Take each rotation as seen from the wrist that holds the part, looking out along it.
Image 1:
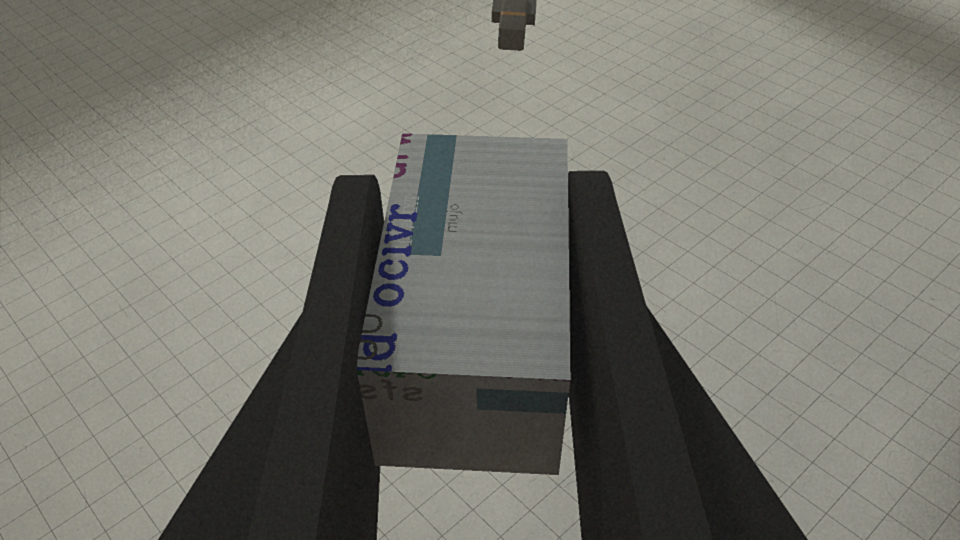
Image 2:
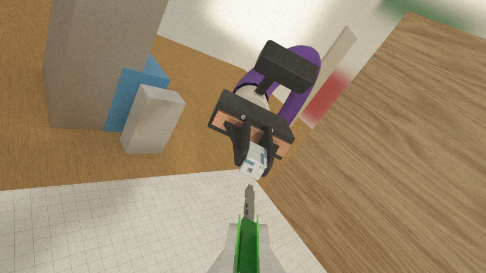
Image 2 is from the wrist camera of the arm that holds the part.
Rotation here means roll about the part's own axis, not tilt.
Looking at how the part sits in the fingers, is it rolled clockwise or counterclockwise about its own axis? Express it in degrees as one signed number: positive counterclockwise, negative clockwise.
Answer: -26
